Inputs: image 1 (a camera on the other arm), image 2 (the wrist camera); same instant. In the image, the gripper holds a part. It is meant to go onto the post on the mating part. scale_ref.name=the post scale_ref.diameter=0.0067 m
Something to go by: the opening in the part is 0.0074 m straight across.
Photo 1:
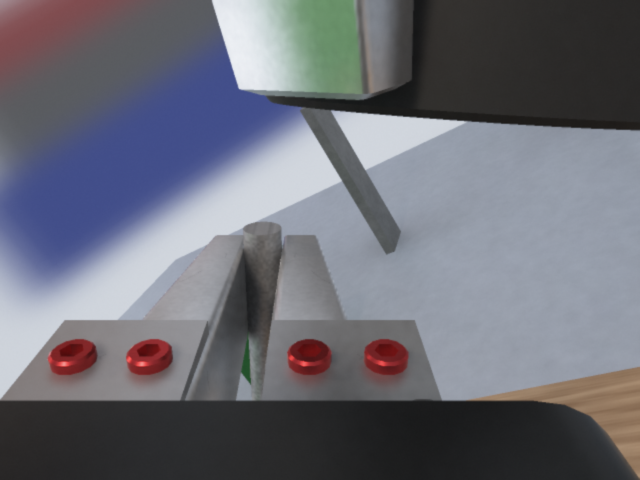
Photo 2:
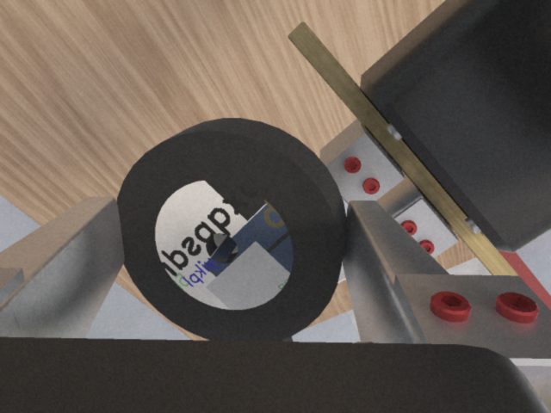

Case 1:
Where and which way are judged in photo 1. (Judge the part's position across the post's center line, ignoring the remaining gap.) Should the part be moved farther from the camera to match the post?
Yes
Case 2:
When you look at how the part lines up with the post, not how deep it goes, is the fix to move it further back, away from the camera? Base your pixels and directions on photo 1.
Yes
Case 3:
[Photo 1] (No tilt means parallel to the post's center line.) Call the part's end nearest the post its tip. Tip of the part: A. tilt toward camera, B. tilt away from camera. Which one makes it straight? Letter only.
B
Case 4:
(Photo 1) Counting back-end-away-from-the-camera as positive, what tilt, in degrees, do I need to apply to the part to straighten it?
-5.4 degrees
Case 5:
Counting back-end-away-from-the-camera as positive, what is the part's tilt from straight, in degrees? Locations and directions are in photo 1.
5.4 degrees
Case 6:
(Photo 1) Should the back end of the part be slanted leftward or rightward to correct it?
It should be slanted leftward.
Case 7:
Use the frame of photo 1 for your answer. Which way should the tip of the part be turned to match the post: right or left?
Right
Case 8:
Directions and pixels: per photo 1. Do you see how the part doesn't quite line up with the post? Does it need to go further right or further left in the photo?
It needs to go further left.
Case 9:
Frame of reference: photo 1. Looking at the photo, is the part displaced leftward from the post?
No
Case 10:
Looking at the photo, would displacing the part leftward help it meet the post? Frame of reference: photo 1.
Yes
